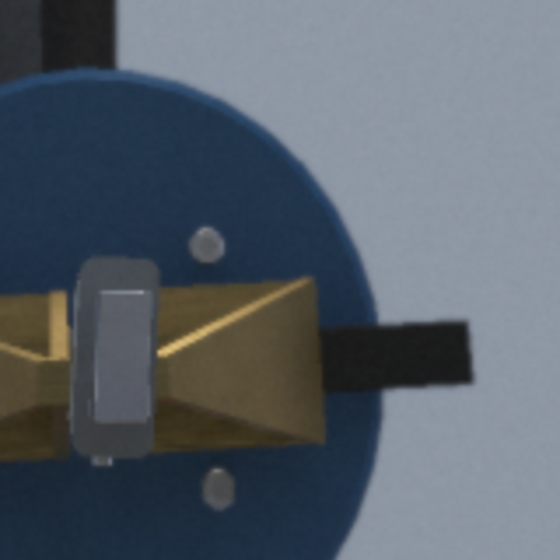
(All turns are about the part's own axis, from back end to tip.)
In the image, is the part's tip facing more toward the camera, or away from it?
Toward

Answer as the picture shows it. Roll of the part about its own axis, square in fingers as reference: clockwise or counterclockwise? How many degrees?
Clockwise, 4.5 deg

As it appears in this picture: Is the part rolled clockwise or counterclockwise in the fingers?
Clockwise
